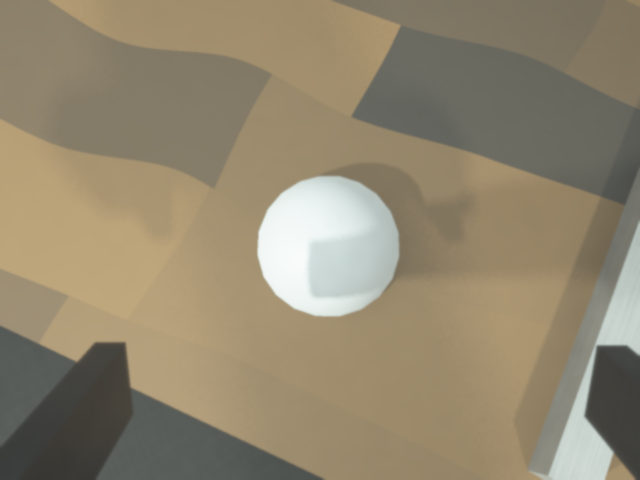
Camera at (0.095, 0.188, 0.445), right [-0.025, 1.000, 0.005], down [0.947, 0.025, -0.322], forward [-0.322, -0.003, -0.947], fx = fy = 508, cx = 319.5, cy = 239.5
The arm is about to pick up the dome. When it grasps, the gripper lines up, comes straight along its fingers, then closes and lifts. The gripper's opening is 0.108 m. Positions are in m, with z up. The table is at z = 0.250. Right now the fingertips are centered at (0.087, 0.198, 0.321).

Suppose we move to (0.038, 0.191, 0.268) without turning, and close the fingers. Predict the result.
It slips out of the fingers as they lift.

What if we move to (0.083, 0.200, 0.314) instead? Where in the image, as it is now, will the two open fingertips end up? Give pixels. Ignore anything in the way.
(150, 363) and (578, 365)

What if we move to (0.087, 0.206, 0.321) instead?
(165, 375) and (620, 378)

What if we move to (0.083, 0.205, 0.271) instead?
(204, 374) and (529, 375)

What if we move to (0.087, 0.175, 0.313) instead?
(49, 374) and (479, 377)

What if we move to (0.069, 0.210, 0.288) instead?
(214, 324) and (562, 326)
